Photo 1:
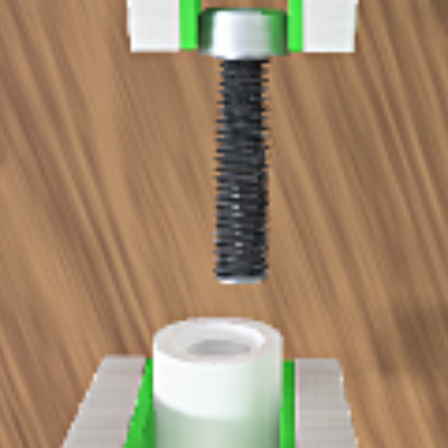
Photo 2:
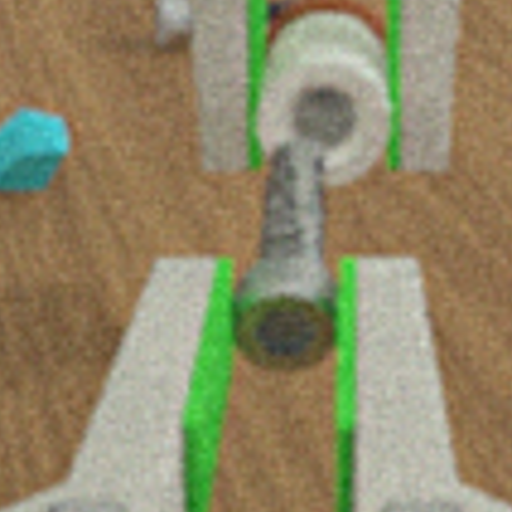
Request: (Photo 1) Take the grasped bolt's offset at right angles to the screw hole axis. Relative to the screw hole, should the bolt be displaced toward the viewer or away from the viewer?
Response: Toward the viewer
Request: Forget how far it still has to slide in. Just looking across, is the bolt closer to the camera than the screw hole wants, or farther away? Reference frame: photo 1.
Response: farther away
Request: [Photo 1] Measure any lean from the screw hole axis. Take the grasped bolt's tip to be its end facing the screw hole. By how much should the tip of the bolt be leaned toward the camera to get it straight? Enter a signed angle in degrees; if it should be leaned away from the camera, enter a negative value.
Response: -9.1°
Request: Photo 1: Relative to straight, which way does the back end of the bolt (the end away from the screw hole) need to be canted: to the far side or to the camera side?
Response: Camera side
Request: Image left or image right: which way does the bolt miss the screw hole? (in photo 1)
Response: Image right
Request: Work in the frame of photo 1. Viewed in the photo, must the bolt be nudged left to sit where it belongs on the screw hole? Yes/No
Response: Yes
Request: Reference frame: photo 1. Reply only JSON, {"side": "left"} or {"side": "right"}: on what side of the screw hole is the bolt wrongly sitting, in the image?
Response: {"side": "right"}
